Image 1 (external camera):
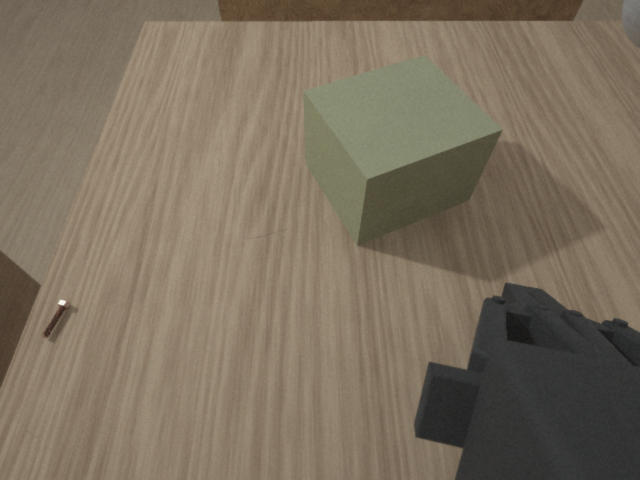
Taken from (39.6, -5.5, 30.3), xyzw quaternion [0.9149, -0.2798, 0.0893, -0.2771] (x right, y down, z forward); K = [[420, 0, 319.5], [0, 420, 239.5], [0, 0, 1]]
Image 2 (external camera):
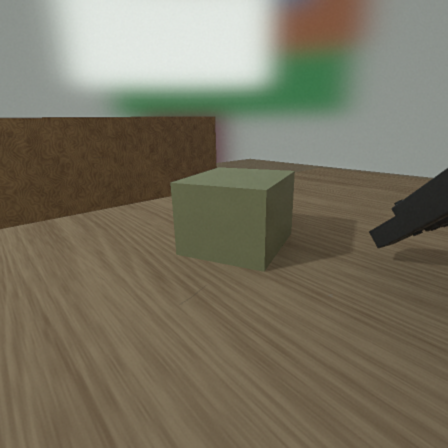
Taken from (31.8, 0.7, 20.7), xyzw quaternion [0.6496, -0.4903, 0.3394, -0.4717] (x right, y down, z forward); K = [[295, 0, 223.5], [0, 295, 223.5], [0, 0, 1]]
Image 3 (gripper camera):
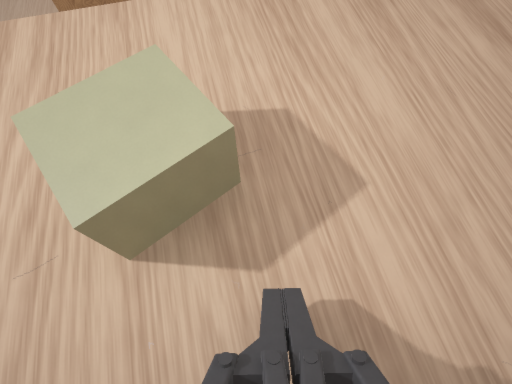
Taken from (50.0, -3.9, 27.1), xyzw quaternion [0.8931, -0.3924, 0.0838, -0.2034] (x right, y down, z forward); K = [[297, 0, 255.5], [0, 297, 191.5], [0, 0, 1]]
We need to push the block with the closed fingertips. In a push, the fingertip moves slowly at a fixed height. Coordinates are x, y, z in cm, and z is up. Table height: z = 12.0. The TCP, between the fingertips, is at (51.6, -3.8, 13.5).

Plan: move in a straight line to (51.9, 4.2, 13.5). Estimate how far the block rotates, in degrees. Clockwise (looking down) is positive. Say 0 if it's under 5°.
0
